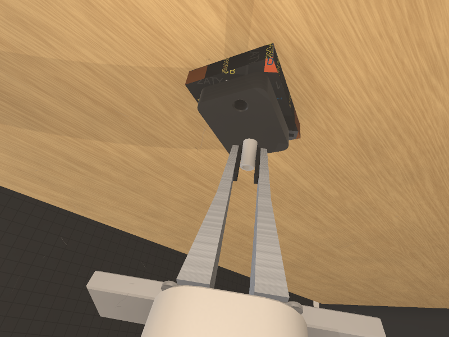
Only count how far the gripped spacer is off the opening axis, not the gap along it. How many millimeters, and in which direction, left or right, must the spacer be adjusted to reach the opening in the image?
9 mm, left
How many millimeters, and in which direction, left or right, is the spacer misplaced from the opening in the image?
9 mm, right
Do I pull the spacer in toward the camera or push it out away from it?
Pull it in toward the camera, 7 mm.
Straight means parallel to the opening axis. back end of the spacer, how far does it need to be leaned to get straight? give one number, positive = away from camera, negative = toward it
-8°
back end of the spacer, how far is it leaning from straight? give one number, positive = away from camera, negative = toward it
+8°
